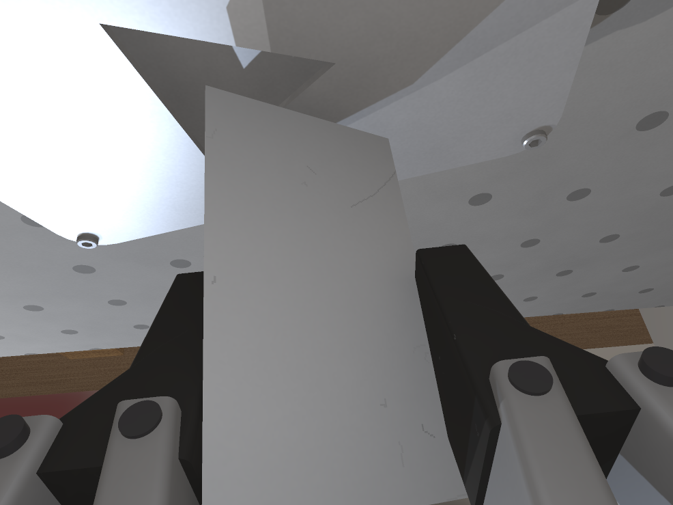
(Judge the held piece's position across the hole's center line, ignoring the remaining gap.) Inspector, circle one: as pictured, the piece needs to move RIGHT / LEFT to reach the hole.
Left

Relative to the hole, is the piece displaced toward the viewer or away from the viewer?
Away from the viewer

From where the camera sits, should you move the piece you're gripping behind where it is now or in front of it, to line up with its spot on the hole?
In front

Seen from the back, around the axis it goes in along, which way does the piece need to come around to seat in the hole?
Counterclockwise

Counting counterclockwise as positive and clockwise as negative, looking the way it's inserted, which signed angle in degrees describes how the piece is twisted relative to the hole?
-12.0°

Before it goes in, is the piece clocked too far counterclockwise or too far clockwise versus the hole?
clockwise
